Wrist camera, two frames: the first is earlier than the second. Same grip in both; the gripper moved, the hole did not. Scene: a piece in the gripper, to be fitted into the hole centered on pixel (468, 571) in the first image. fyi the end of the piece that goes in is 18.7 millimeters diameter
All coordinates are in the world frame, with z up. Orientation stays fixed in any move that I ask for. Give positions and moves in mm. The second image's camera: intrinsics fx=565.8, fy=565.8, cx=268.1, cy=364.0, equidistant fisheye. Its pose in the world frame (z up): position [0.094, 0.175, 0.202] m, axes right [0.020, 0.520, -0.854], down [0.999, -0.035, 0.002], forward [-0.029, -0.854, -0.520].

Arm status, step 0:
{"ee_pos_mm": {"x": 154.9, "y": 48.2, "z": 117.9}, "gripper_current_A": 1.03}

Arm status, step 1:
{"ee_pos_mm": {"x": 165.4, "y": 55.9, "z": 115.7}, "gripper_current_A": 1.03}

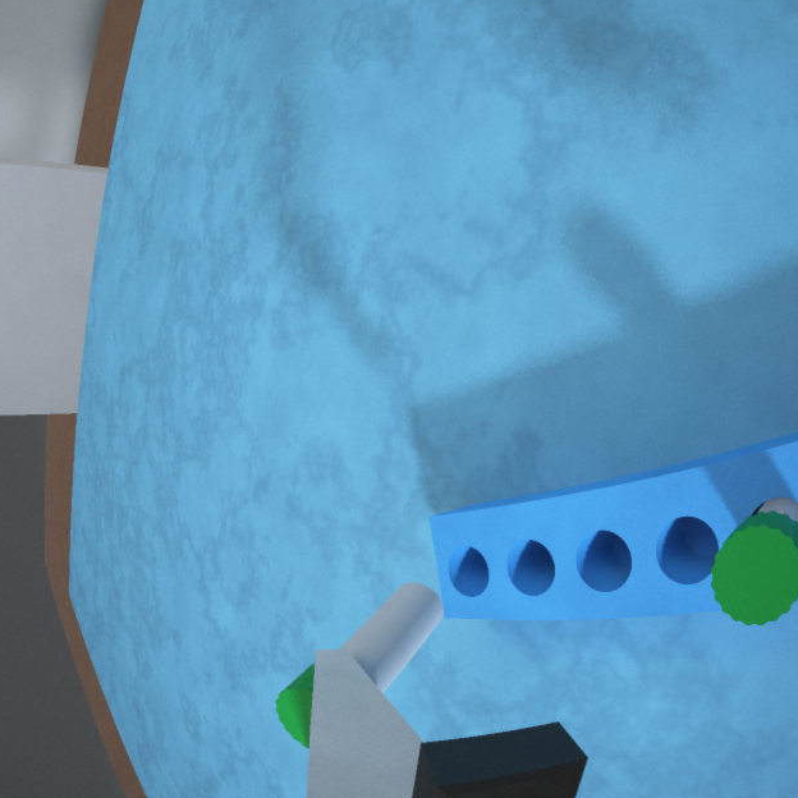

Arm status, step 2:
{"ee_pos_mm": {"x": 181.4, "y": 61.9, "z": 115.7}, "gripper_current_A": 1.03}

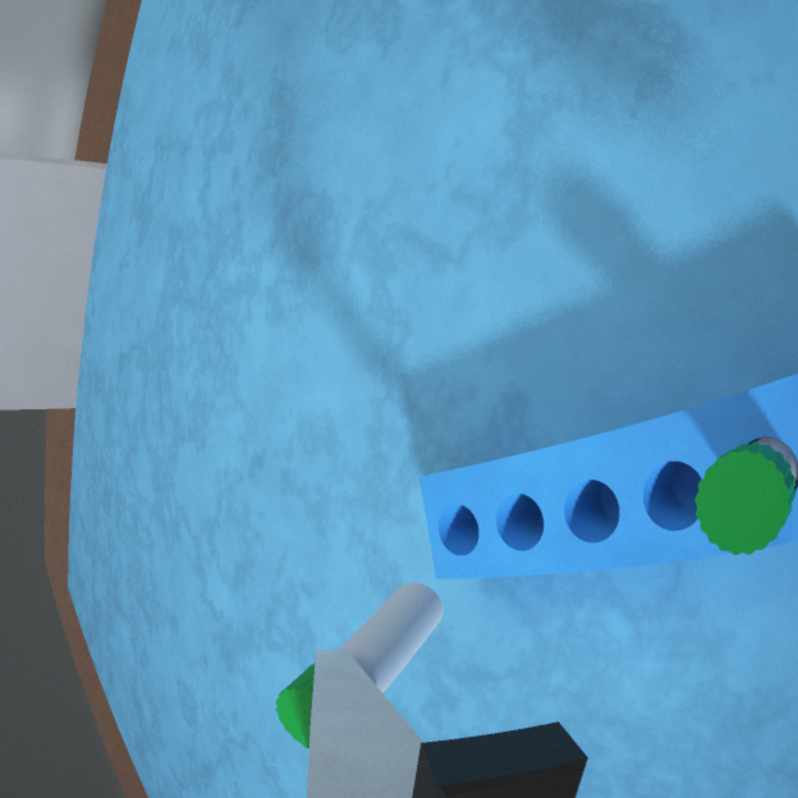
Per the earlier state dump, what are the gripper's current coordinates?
{"x": 181.4, "y": 61.9, "z": 115.7}
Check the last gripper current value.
1.03 A
